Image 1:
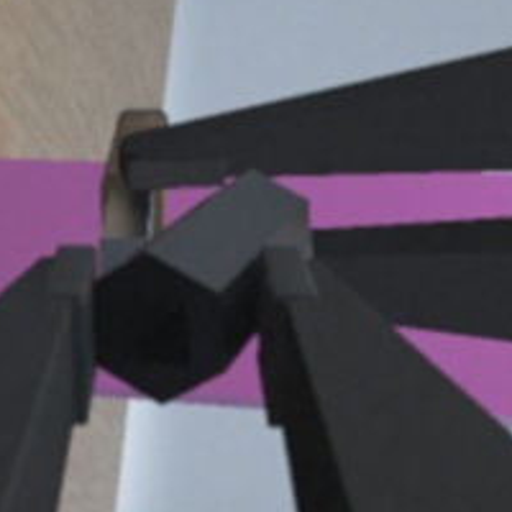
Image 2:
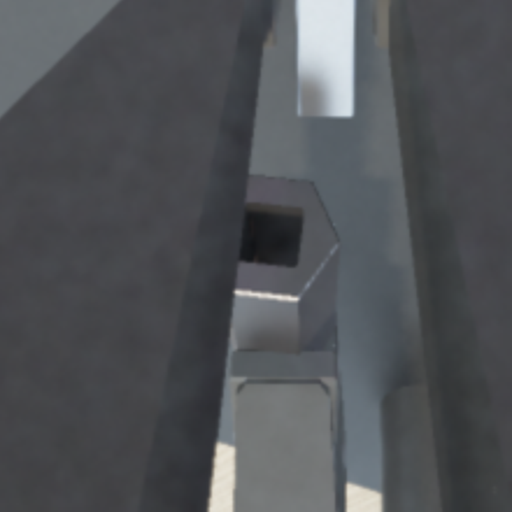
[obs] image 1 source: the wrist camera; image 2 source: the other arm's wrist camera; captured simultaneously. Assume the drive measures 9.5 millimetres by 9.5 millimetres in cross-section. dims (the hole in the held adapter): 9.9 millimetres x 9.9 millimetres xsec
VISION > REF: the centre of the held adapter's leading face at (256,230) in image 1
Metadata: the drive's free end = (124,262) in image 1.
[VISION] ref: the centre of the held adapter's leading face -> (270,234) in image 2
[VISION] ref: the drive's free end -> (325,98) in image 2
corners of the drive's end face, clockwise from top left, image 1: (98,238), (149,238), (149,286), (99,285)
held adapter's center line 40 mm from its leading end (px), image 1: (177,307)
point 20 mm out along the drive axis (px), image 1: (118,302)
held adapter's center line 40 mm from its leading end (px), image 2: (277,311)
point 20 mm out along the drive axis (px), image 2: (325,179)
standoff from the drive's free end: 7.7 mm
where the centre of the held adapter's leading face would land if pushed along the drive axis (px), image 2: (269,199)
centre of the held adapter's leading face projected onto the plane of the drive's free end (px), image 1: (253,217)

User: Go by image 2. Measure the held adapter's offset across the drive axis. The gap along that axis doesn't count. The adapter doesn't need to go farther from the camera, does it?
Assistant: Yes, it does.

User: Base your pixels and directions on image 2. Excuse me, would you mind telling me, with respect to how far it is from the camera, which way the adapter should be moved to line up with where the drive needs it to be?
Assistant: Farther from the camera

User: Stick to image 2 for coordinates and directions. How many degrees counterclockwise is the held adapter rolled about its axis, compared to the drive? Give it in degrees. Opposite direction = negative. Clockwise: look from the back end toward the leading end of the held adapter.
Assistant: +6

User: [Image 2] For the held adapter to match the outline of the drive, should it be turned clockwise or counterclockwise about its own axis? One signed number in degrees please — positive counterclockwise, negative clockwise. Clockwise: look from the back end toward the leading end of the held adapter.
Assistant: -6

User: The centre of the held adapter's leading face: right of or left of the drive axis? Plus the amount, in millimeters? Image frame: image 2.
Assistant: left, 9.7 mm

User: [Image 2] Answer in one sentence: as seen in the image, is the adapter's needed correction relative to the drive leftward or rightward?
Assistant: Its needed correction is rightward.

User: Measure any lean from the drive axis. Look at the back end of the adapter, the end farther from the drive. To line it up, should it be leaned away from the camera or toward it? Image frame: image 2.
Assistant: Toward it

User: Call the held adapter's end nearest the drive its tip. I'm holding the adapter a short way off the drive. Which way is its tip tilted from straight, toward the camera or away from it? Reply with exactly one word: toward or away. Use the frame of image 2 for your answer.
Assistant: toward

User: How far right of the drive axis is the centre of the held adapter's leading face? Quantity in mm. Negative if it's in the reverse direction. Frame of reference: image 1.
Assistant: +24.2

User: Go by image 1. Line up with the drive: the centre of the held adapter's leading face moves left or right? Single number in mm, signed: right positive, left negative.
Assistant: -24.2
